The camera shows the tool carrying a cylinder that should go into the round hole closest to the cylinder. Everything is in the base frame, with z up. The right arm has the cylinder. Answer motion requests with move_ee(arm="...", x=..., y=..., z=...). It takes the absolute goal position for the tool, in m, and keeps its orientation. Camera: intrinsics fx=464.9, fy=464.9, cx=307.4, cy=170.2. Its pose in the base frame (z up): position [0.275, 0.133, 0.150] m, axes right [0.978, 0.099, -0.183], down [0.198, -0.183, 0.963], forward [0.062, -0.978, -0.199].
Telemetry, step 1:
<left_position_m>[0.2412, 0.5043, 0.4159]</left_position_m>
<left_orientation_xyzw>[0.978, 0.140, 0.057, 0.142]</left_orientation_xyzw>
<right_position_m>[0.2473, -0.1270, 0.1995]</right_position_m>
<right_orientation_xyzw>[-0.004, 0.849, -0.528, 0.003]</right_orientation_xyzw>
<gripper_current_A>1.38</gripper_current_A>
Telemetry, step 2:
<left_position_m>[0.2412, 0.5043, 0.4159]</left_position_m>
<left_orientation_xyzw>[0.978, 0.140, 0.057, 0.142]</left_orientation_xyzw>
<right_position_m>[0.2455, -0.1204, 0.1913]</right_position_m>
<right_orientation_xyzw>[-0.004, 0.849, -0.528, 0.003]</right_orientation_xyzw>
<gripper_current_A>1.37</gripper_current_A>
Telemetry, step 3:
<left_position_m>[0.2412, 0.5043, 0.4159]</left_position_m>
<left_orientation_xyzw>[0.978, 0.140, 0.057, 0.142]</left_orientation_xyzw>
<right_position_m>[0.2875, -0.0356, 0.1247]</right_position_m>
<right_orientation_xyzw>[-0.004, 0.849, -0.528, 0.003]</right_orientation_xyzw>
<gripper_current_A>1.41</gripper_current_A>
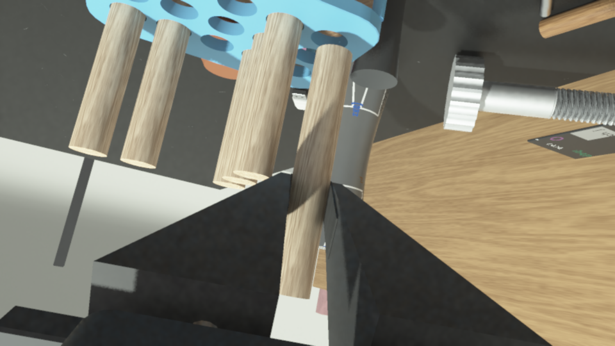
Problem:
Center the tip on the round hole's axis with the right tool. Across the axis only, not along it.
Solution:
move_ee(arm="right", x=0.2848, y=-0.0412, z=0.1247)
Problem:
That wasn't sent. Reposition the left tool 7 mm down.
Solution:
move_ee(arm="left", x=0.2412, y=0.5043, z=0.4089)
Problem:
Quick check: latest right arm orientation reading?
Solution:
[-0.004, 0.849, -0.528, 0.003]
